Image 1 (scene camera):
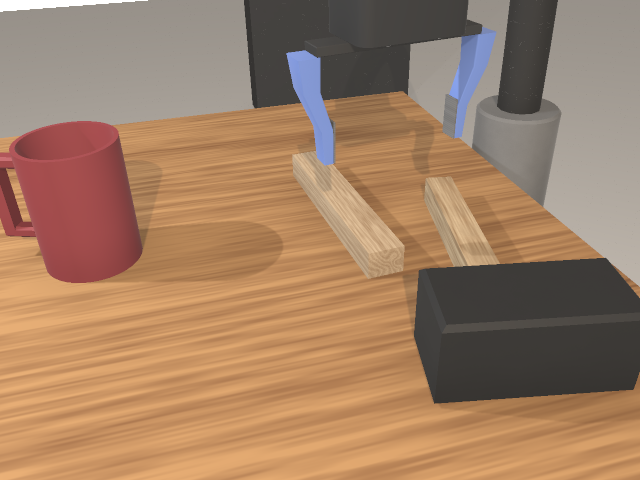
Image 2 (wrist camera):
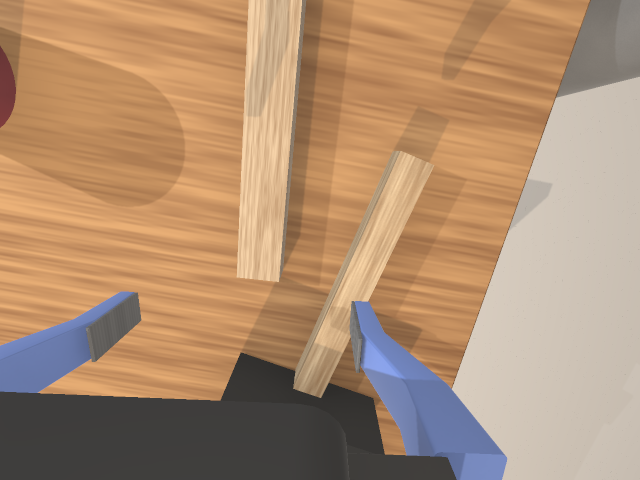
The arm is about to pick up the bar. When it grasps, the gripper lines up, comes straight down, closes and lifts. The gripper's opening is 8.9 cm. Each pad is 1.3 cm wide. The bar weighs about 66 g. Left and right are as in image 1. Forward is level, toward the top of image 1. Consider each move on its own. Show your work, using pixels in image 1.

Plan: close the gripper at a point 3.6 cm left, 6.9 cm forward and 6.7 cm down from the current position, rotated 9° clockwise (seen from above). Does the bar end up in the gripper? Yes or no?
Open fingertips: (284, 196) and (387, 182)
Their height above the table: 2.6 cm
Way in: clear.
Between the pads: nothing. They close 0.4 cm short of it.
Answer: No

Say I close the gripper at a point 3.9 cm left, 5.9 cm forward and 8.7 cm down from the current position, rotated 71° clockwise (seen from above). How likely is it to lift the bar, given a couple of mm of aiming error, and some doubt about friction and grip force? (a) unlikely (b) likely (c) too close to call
Open fingertips: (298, 197) and (373, 235)
Their height above the table: 0.6 cm
Way in: a finger hits the bar at (378, 216).
Answer: a

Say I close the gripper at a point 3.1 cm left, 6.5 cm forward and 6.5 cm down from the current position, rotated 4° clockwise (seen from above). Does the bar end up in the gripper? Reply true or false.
Open fingertips: (290, 198) and (391, 180)
Their height above the table: 2.7 cm
Way in: clear.
Between the pads: nothing. They close 0.6 cm short of it.
Answer: false
